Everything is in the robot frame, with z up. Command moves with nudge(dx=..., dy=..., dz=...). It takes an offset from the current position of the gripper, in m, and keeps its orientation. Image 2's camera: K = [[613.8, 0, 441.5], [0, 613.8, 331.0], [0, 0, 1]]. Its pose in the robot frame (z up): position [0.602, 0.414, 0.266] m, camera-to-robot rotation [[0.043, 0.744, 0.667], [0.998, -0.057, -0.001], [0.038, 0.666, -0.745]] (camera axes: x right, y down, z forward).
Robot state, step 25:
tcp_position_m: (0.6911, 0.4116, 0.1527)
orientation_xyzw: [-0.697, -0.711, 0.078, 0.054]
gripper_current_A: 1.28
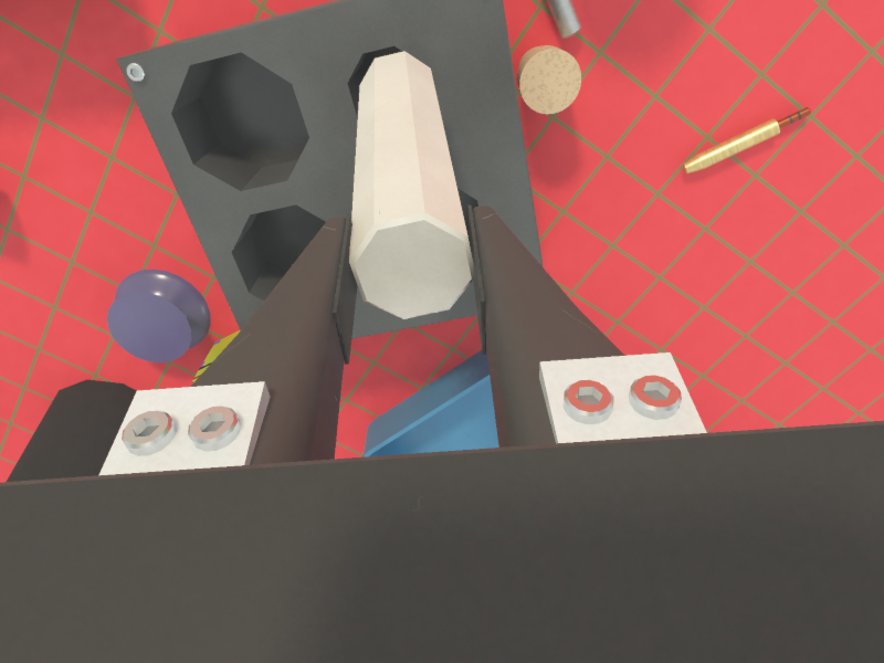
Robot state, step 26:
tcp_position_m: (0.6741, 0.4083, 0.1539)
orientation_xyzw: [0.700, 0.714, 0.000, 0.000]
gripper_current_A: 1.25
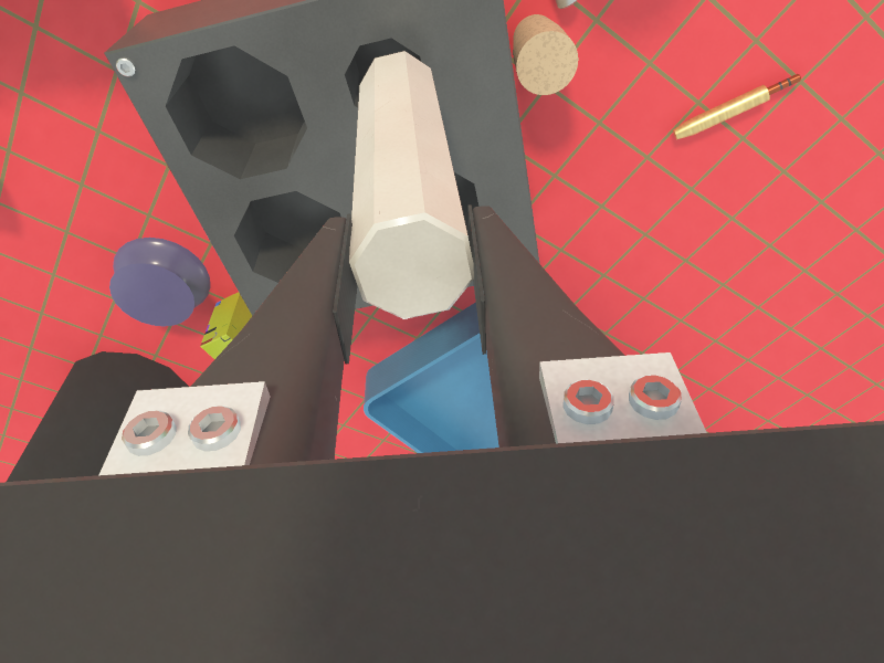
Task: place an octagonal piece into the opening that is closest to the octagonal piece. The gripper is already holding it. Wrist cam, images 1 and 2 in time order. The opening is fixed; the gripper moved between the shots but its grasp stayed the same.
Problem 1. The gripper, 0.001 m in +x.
nudge(dx=0.0010, dy=0.0000, dz=0.0000)

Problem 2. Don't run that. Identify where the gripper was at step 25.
(0.6911, 0.4116, 0.1527)

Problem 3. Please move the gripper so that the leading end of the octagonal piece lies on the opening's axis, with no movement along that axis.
nudge(dx=0.0025, dy=-0.0048, dz=0.0000)
